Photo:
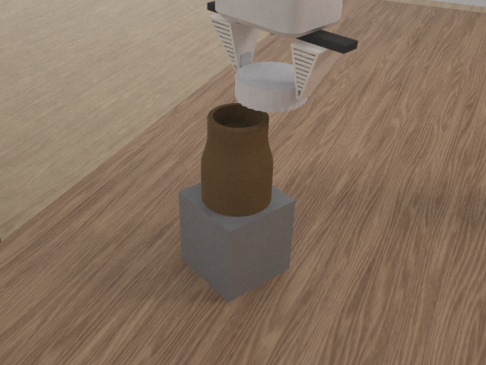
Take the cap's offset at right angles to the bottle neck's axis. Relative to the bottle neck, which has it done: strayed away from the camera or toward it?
away

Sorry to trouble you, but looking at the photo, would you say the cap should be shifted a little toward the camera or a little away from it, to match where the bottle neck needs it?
toward

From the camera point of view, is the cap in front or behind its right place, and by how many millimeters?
Behind, 4.5 mm

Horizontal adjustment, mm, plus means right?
-25.4 mm

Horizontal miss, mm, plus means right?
25.4 mm
